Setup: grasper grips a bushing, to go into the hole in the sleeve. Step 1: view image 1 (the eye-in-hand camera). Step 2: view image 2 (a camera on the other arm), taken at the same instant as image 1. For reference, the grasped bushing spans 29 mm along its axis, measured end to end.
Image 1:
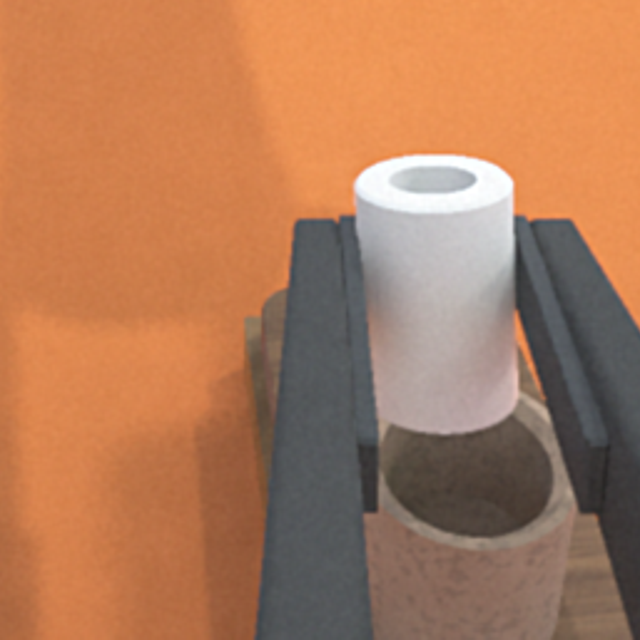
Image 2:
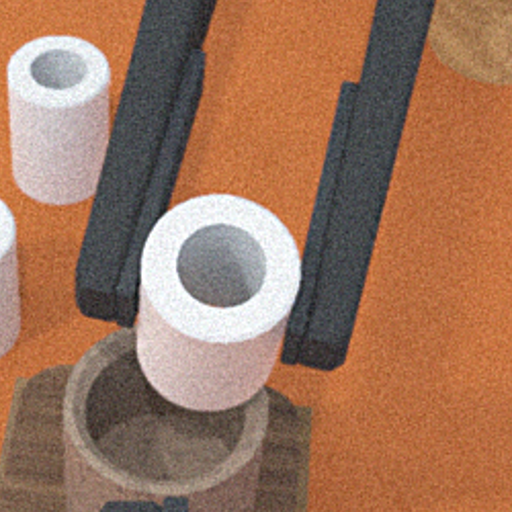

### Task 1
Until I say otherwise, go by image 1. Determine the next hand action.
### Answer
Tilt the bushing's top 6.9 deg to the right and 14.6 deg nearer to the camera, pivoting on its lower end. Move the bushing 4 mm to the right and 3 mm further from the camera. Then push it straight in.
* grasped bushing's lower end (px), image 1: x=440, y=391
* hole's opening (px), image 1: x=466, y=454
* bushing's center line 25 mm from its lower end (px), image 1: x=433, y=207
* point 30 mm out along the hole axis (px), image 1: x=485, y=279
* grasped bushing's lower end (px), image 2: x=206, y=343
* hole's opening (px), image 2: x=166, y=404
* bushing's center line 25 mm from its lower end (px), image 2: x=219, y=276
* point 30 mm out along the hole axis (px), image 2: x=174, y=277
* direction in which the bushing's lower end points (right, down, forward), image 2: [-0.06, 0.44, 0.90]
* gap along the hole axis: 14 mm
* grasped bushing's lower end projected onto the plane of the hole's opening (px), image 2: x=201, y=397
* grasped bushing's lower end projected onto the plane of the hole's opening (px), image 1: x=433, y=467
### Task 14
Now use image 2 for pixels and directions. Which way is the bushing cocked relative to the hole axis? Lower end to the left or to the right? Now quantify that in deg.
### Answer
left, 1.5 deg
